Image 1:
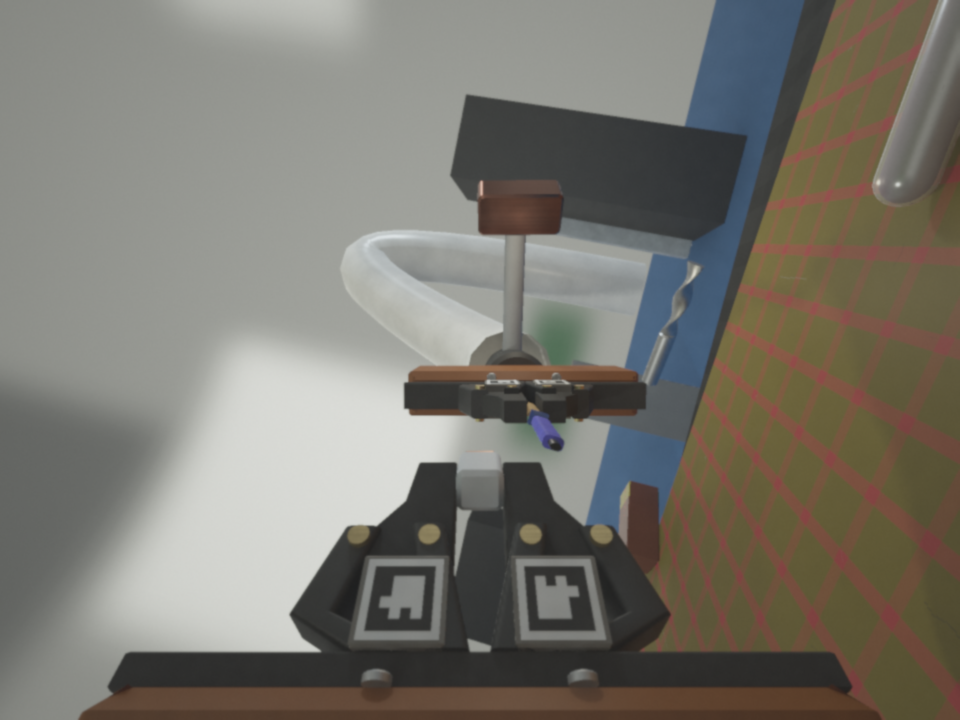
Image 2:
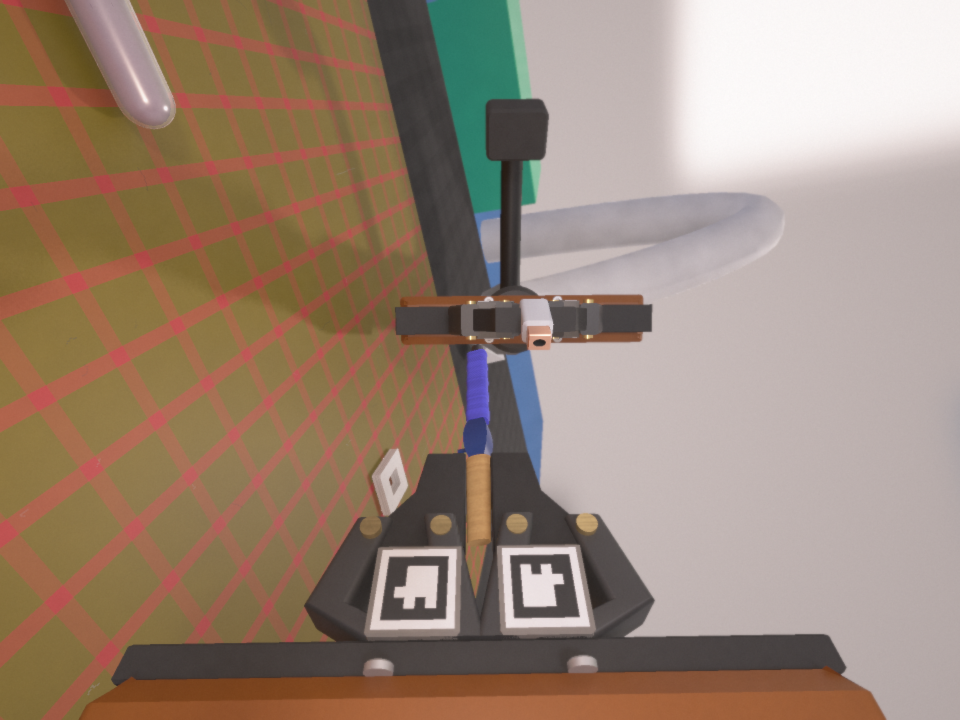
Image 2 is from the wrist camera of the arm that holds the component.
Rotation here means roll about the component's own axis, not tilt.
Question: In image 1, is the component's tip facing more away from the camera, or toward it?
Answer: toward
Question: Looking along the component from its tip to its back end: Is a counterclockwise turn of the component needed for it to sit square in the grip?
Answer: yes
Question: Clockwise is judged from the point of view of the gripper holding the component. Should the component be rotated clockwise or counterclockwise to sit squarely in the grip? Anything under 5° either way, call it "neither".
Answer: clockwise
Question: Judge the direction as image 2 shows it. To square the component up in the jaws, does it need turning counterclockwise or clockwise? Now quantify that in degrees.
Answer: clockwise, 17°
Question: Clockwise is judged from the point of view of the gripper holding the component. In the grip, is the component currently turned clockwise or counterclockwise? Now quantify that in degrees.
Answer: counterclockwise, 17°
